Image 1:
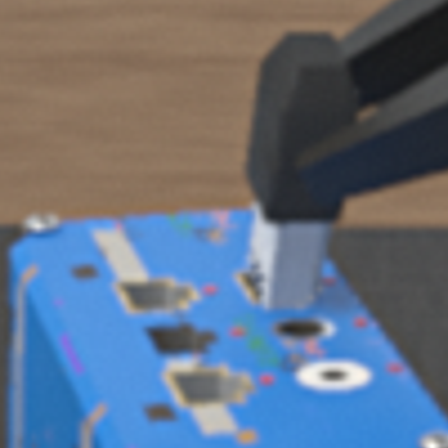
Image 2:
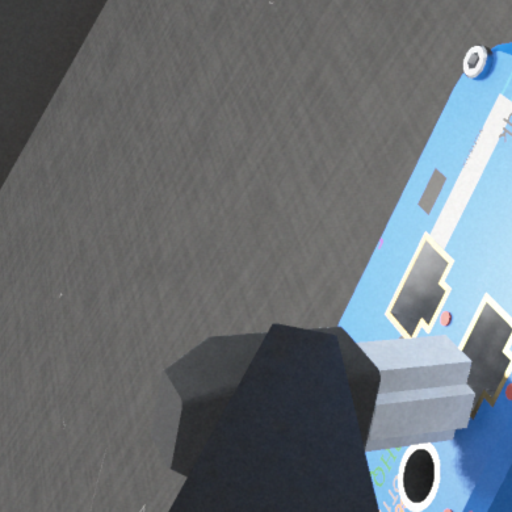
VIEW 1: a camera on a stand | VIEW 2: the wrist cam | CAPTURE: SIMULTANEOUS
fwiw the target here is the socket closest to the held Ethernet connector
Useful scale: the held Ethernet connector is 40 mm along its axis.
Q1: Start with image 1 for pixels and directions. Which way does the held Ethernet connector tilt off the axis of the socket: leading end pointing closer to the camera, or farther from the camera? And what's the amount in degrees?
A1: 14 deg farther
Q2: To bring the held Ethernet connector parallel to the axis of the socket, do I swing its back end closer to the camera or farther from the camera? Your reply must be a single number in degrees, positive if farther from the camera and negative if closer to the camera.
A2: 14
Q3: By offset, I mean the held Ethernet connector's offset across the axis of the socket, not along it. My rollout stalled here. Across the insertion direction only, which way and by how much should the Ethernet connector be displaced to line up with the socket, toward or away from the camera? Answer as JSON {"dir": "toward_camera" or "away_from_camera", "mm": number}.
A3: {"dir": "away_from_camera", "mm": 5.3}
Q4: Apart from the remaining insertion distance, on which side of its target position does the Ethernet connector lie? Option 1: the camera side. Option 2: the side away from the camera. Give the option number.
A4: 1
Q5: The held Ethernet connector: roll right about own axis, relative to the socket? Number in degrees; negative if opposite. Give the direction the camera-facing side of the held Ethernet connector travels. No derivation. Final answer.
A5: 1
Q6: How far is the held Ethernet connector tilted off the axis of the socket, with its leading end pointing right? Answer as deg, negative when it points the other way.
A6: -6
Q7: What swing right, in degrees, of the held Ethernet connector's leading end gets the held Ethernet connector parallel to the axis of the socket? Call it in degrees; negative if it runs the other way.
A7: 6
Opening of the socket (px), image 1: (272, 286)
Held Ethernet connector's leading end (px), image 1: (278, 286)
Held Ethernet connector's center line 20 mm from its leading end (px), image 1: (296, 167)
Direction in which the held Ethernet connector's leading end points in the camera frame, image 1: [-0.17, 0.92, 0.35]
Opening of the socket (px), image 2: (479, 355)
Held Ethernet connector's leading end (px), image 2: (450, 386)
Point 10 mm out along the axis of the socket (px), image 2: (420, 341)
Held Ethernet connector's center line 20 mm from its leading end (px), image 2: (316, 402)
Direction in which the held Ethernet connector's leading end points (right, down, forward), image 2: [0.86, 0.06, 0.50]
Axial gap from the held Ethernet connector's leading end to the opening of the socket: 1.8 mm
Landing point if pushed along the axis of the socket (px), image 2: (461, 389)
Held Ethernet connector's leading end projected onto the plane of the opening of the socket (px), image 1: (278, 298)
